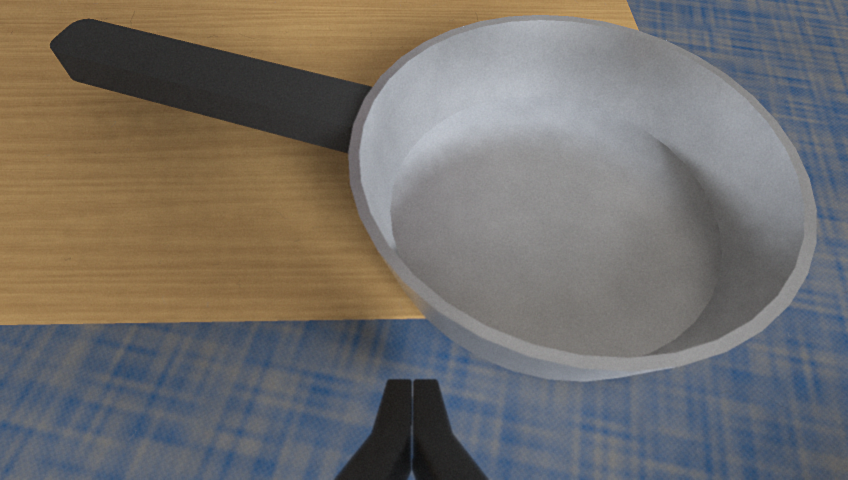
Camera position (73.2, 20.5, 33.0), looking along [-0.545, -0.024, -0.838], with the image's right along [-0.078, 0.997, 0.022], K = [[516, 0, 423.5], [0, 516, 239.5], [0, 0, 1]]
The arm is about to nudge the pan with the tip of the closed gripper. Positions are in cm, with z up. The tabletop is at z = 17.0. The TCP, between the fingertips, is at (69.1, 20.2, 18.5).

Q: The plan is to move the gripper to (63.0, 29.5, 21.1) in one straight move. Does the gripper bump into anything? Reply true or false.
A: true
